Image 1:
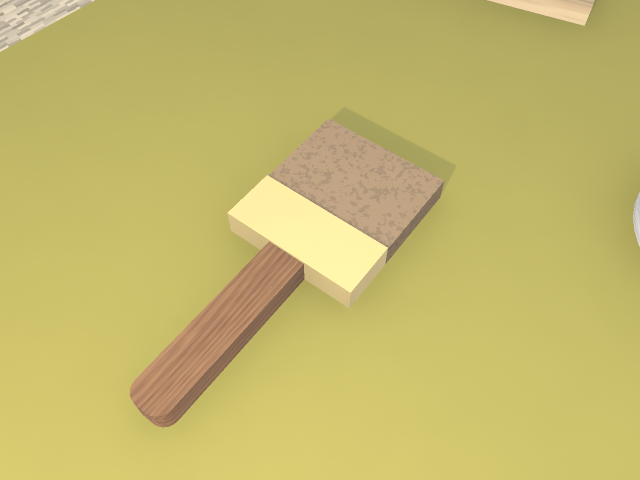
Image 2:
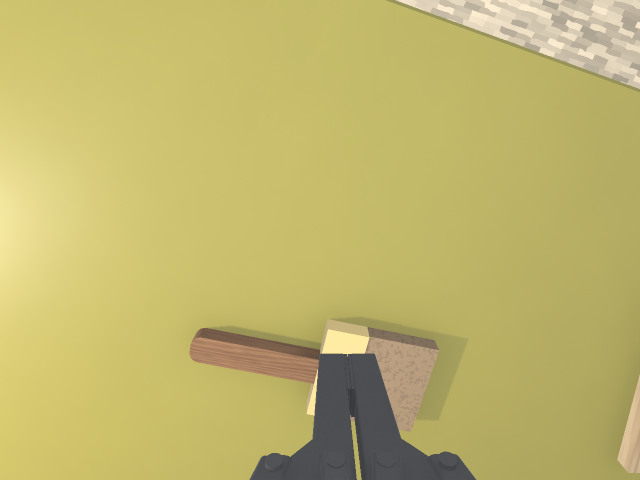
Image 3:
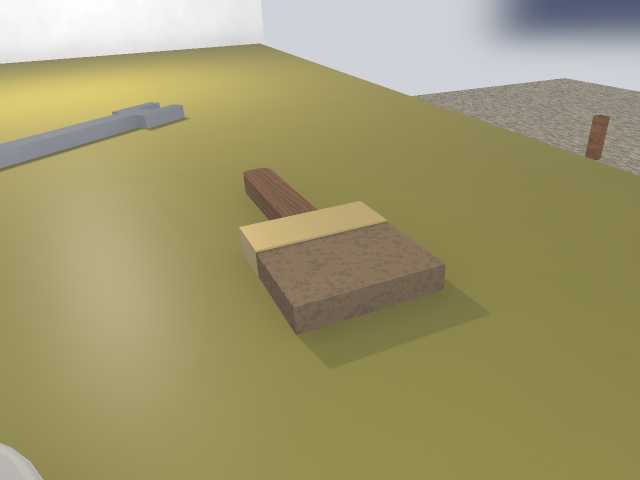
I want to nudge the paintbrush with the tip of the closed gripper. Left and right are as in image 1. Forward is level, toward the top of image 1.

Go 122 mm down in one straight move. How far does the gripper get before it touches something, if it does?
About 113 mm
